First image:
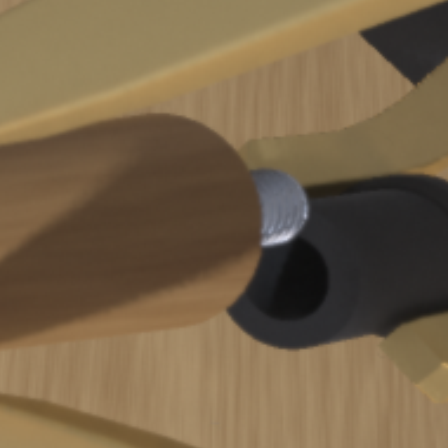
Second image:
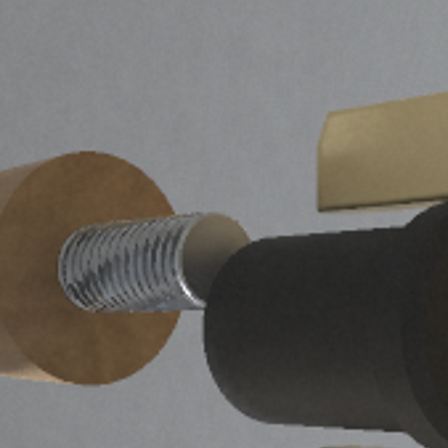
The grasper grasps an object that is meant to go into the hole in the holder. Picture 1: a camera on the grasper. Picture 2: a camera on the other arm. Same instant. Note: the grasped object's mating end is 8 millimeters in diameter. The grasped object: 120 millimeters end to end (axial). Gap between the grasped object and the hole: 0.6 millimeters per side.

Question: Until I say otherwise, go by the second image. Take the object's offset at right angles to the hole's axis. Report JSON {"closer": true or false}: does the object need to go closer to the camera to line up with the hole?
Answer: {"closer": false}
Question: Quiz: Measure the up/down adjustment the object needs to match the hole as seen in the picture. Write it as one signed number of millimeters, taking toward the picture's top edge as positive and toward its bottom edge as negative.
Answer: -5.8 mm
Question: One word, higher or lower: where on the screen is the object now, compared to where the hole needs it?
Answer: higher
